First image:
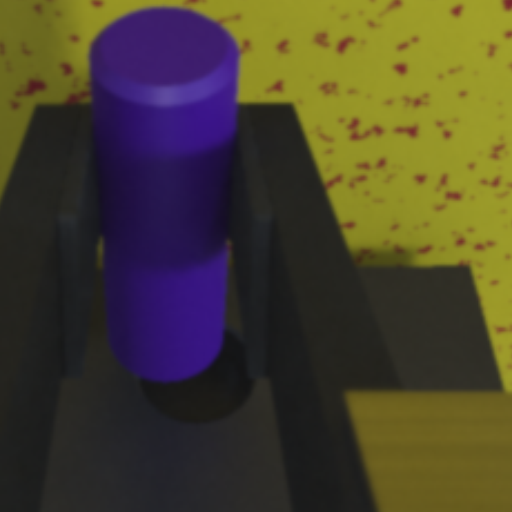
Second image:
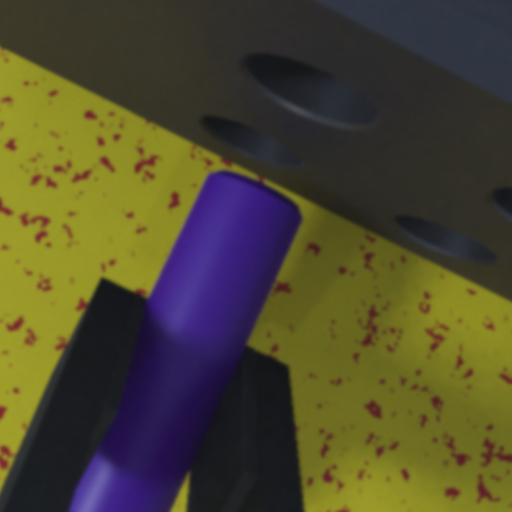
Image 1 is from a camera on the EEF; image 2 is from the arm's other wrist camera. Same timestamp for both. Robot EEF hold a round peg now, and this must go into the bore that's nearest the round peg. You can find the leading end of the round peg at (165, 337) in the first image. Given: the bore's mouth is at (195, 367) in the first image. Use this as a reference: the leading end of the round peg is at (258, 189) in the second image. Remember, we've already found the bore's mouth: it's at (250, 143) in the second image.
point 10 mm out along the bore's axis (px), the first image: (196, 332)
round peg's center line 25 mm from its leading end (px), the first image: (164, 234)
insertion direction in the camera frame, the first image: [0.01, 0.71, 0.71]
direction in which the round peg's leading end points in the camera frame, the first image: [0.01, 0.72, 0.69]
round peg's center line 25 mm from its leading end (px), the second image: (196, 322)
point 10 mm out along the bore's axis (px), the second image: (226, 195)
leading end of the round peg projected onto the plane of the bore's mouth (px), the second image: (273, 157)
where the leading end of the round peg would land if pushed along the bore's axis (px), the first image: (165, 358)
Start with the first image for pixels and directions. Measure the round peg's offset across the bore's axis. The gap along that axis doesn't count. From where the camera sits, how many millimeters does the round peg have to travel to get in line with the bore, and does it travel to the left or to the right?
4.9 mm, to the right
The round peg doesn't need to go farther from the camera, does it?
No, it doesn't.
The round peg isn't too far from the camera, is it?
Yes, it is.
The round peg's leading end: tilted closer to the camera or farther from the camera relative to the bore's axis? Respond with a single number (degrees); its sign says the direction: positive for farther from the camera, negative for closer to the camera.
-1
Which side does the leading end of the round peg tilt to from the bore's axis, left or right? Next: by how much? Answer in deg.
0 degrees
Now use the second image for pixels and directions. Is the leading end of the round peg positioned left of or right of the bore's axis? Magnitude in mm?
4.6 mm right
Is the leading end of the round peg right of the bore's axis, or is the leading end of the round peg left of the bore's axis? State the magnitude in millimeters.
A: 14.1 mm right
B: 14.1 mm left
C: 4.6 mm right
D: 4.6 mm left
C
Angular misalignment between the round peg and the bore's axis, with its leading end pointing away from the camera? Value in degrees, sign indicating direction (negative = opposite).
-1
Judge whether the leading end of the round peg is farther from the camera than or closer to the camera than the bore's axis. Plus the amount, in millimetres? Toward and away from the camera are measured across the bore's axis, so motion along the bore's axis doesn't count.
2.2 mm farther
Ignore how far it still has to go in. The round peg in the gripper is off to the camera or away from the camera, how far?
Away from the camera, 2.2 mm.
